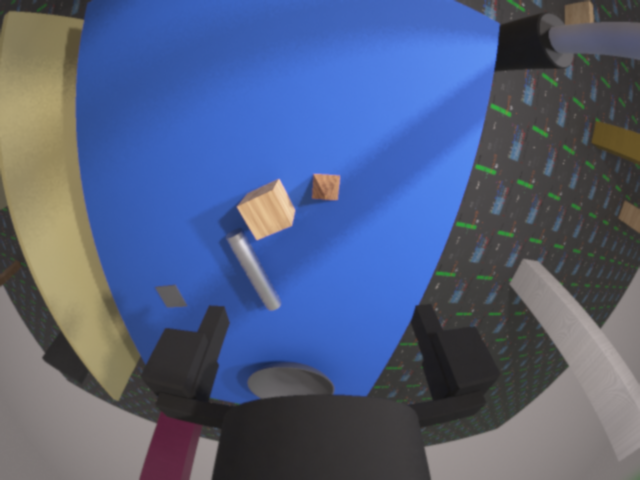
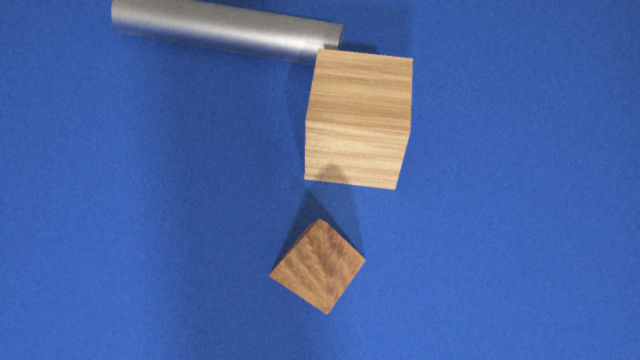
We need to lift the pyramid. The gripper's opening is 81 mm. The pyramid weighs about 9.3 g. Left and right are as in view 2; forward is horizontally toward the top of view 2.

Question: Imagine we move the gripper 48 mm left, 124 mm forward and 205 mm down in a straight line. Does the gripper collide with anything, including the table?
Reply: No.
